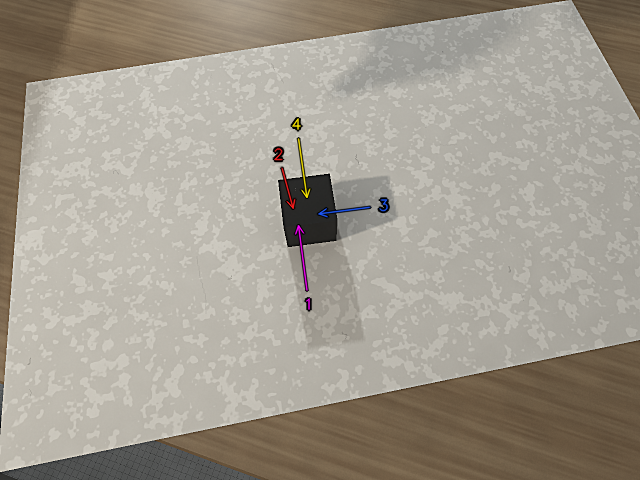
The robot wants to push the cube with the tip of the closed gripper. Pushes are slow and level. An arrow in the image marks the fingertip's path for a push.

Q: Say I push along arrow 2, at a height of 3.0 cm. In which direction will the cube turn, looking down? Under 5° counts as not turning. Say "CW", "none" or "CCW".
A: CCW
